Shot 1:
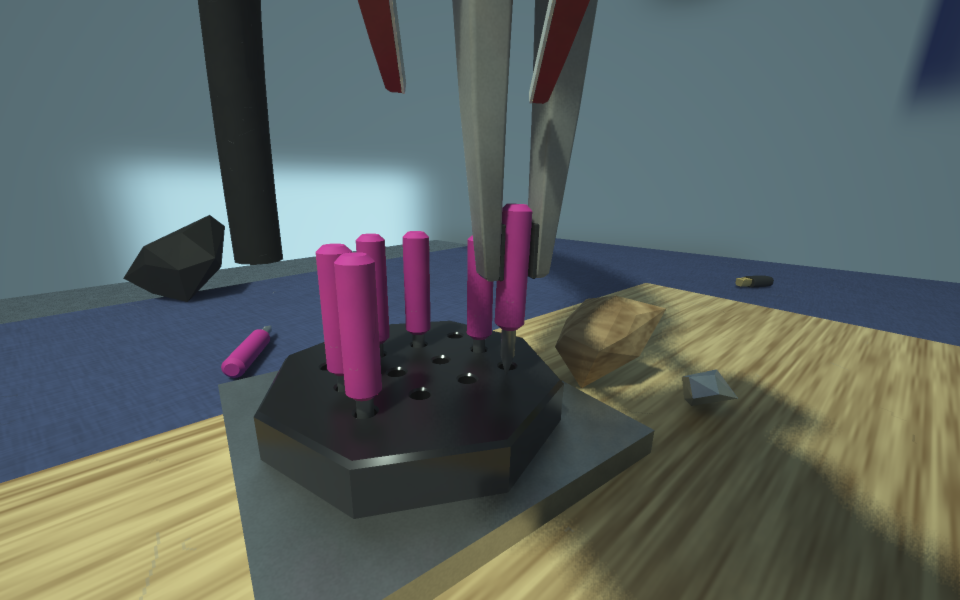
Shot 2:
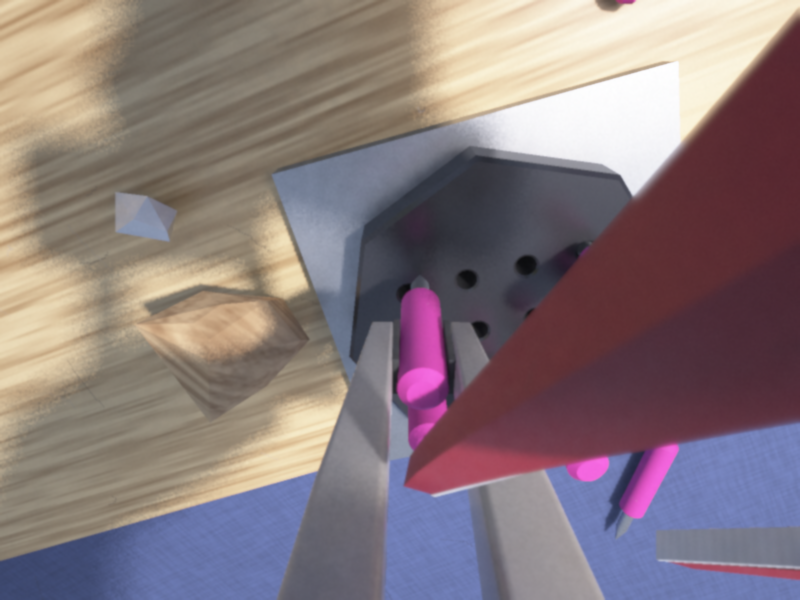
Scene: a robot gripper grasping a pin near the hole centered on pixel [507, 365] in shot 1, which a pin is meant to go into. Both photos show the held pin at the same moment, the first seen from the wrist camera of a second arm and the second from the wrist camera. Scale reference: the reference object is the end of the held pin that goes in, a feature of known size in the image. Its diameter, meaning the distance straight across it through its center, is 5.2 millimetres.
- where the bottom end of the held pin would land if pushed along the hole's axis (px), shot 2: (419, 275)
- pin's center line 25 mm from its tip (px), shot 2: (420, 312)
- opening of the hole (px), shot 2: (408, 294)
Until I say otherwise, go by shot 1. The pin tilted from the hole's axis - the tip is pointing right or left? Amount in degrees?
1 degree left
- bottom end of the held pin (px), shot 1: (506, 373)
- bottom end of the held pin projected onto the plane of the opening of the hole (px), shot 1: (506, 374)
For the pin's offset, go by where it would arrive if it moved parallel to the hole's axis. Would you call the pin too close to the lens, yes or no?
Yes
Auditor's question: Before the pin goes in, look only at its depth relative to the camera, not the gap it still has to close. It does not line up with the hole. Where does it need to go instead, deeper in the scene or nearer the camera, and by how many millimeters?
Deeper in the scene, 7.5 mm
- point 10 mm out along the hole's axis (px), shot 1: (508, 341)
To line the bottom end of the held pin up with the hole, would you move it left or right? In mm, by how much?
0.2 mm right
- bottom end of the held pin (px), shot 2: (419, 276)
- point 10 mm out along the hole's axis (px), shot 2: (409, 308)
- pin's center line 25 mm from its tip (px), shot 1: (510, 310)
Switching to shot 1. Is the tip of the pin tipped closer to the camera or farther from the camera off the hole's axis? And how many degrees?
0 degrees
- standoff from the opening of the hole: 0.2 mm
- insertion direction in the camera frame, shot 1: [-0.02, 0.96, 0.28]
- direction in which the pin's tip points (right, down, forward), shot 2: [0.02, -0.44, 0.90]
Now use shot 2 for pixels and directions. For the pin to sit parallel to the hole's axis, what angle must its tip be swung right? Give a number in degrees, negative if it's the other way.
-1
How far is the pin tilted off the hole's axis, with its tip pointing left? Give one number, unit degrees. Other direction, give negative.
-1
